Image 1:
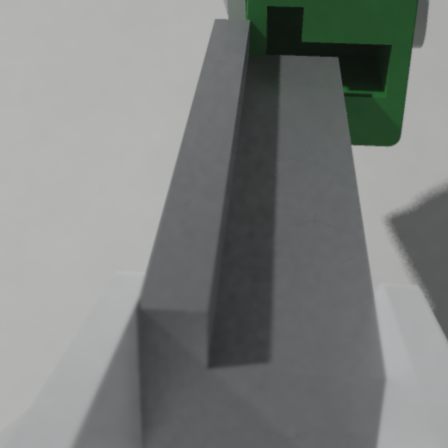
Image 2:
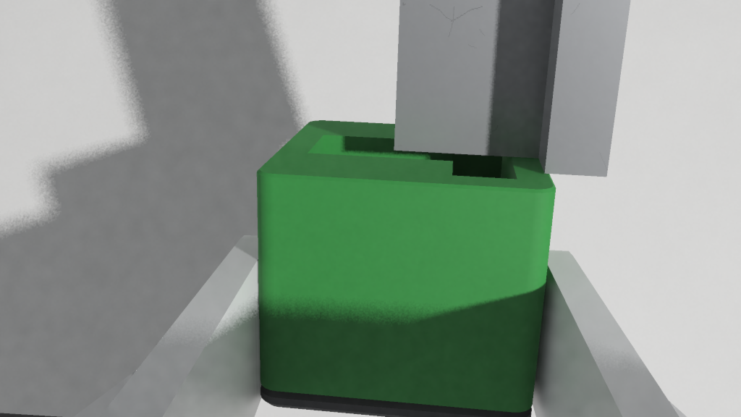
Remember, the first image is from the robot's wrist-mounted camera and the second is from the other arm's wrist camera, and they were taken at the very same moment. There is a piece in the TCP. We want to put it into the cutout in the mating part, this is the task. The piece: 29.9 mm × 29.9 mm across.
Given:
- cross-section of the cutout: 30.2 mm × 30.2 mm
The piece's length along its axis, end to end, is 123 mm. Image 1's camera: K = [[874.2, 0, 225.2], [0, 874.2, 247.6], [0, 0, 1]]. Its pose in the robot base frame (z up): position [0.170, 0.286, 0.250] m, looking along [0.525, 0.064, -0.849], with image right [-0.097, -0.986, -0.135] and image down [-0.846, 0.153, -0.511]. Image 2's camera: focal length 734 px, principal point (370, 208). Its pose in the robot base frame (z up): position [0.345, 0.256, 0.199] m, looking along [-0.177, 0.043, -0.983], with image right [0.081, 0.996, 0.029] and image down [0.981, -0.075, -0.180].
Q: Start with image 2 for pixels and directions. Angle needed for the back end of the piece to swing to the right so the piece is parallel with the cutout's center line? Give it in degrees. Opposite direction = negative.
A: 0

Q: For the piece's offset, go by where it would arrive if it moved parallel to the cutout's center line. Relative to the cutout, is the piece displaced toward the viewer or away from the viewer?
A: Away from the viewer

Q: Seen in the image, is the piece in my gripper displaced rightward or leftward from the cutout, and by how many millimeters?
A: Rightward, 12 mm

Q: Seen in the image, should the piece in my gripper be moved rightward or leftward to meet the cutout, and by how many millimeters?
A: Leftward, 12 mm

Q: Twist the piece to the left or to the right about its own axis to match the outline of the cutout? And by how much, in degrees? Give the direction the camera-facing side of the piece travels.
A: 0°

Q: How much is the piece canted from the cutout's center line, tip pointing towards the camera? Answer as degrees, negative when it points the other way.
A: -1

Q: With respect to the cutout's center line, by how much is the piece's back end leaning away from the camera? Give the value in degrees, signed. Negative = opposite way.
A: -1
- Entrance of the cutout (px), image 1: (326, 69)
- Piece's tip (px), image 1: (275, 81)
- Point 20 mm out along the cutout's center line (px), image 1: (329, 100)
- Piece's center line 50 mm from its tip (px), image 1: (271, 166)
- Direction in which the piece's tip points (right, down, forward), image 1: [0.06, -0.50, 0.86]
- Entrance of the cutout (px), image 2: (411, 148)
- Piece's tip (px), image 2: (491, 145)
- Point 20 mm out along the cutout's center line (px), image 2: (417, 15)
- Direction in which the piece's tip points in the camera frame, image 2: [-0.03, 0.95, 0.32]
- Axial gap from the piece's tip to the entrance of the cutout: 0 mm
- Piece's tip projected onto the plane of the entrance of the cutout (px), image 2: (491, 148)
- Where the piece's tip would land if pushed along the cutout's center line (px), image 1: (275, 80)
